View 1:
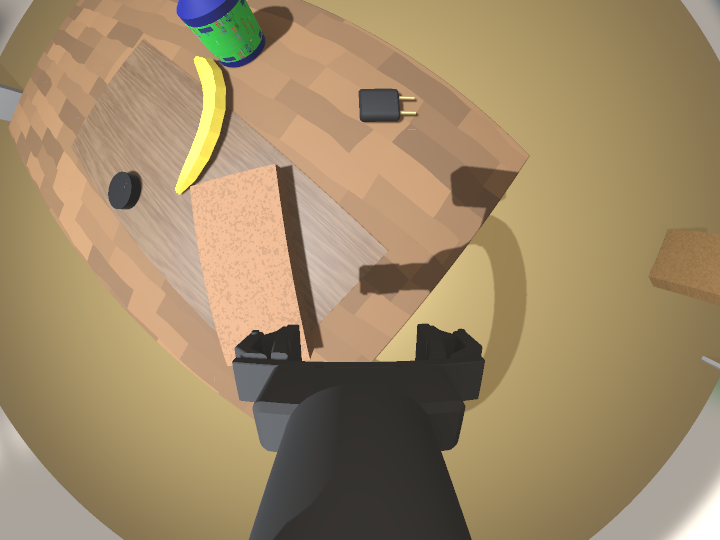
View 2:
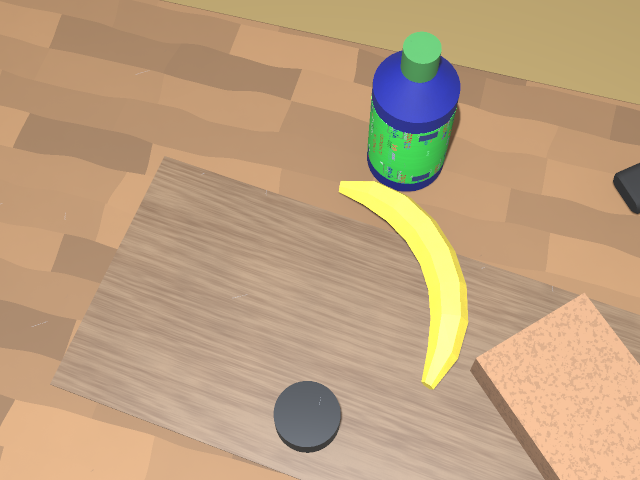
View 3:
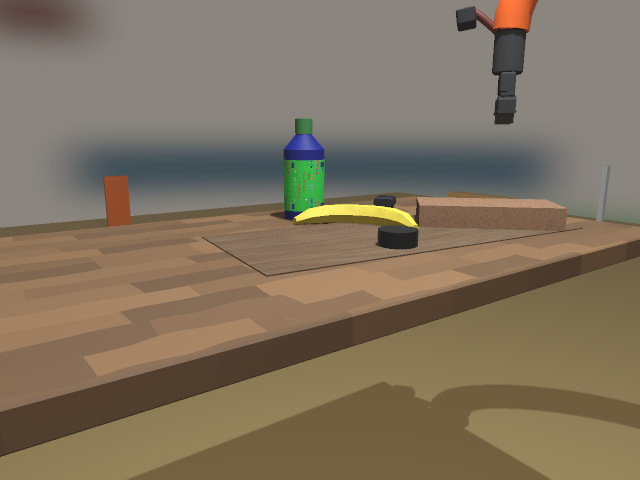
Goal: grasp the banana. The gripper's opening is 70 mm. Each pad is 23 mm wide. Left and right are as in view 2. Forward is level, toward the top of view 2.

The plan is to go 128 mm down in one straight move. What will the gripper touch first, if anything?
Nothing
